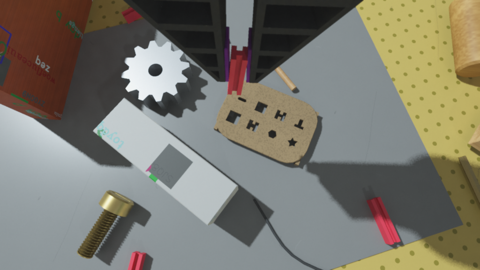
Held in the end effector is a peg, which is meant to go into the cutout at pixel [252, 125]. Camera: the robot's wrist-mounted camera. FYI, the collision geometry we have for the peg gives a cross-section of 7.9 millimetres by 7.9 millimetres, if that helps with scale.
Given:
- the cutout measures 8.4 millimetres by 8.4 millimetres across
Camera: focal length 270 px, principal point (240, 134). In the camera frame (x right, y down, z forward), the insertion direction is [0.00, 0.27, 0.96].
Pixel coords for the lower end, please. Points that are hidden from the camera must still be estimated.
(234, 88)
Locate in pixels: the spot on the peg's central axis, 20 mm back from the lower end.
(237, 69)
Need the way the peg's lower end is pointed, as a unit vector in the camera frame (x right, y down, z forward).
[-0.09, 0.34, 0.94]
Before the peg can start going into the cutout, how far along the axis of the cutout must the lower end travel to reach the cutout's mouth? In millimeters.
Can't tell exactly at this size: about 59 to 83 mm. A closer look would help.
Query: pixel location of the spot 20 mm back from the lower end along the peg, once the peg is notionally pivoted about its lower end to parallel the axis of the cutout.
(233, 72)
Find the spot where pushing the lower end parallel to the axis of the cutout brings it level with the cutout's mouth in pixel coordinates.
(236, 124)
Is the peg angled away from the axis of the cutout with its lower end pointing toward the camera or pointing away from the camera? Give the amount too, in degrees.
5° toward
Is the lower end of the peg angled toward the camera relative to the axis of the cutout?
yes
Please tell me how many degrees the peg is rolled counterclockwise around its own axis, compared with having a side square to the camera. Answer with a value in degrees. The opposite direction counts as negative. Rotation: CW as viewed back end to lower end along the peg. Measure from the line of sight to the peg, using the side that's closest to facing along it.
5
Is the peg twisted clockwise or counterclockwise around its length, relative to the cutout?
counterclockwise
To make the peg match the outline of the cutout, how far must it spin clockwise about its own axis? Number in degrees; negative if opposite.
22
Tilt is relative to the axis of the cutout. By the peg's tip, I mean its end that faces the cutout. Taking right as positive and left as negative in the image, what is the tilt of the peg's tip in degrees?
-5°
